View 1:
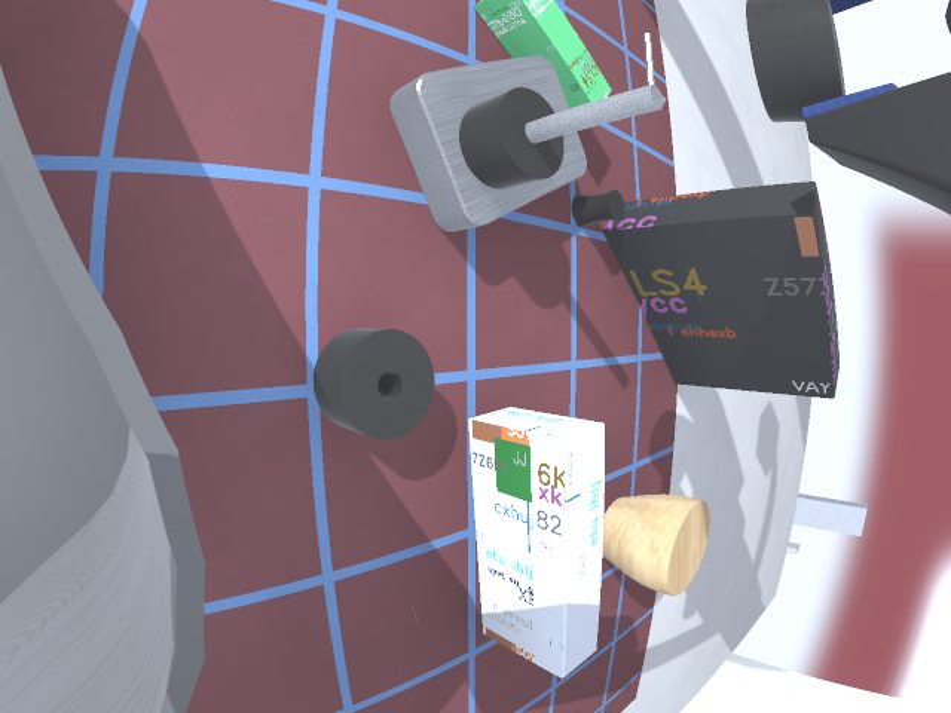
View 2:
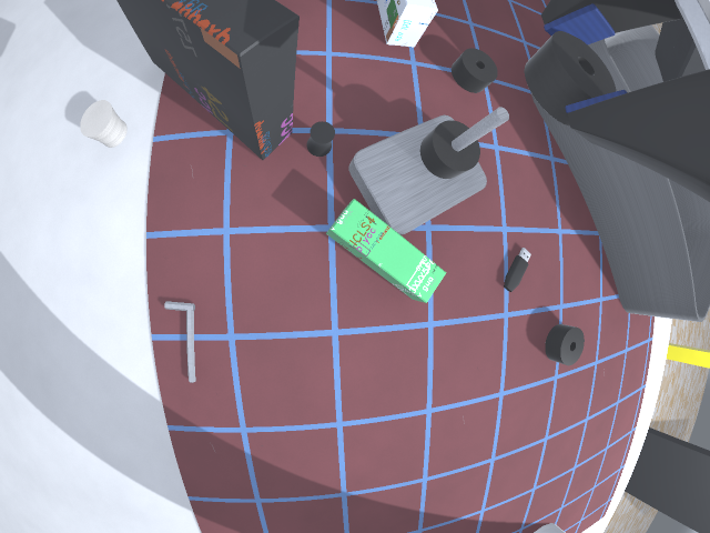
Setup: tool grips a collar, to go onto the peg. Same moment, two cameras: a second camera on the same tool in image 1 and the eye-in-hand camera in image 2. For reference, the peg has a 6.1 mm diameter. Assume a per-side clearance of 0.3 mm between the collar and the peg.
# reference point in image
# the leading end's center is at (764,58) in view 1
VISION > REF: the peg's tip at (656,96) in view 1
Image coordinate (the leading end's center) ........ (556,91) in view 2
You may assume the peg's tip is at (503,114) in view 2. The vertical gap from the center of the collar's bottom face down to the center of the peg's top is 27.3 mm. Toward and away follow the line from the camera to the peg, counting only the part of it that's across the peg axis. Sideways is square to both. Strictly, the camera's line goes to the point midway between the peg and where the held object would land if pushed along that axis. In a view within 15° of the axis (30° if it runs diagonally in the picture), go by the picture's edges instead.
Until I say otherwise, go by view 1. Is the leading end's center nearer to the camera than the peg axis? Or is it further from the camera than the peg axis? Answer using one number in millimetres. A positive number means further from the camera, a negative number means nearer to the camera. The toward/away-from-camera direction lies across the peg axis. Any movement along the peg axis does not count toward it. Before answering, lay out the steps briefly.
View 1: leading end at (764,58), peg at (656,96)
View 2: leading end at (556,91), peg at (503,114)
Let g be the gap along the axis, d the offset away from view 1's camera, and s the offset downward in view 1
s ≈ -3.1 mm
In view 1 it looks 24.5 mm out along the axis: 0.92 g + 0.39 d + 0.01 s = 24.5
In view 2 it looks 20.6 mm out along the axis: 0.73 g - 0.68 d + 0.08 s = 20.6
Solving: g = 27.3 mm, d = -1.4 mm
Answer: -1.4

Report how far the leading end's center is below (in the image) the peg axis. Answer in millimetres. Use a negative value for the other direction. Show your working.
Leading end at (764,58), peg at (656,96)
Gap along the axis ≈ 27.3 mm
Pushed straight on, it lands at (650,84)
Its miss has a component of 13.4 px toward the top of the picture
Scale that way ≈ 4.33 px/mm
Offset = 13.4 / 4.33 = 3.1 mm
Answer: -3.1

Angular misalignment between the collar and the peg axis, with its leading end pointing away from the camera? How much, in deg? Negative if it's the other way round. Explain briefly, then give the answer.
If it were straight, the collar would be seen about 80° from end-on
It's seen about 80° from end-on
Its back end leans 80 - 80 = 0°
Answer: 0

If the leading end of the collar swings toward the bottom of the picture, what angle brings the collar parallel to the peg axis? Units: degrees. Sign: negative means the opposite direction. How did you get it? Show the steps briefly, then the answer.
Leading end at (764,58)
10 mm back along its center line: (811,56)
If it were straight, that would be at (809,50)
The difference has a component of 5.9 px toward the bottom of the picture
At about 5.06 px/mm, that's 5.9 / 5.06 = 1.2 mm
Its back end leans asin(1.2 / 10) = 7° that way, so its leading end points toward the top of the picture
Answer: +7
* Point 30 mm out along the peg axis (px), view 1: (781,70)
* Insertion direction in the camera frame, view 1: [-0.67, -0.06, 0.74]
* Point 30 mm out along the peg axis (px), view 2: (554,80)
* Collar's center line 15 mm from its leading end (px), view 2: (584,67)
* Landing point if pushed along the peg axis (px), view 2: (509,120)
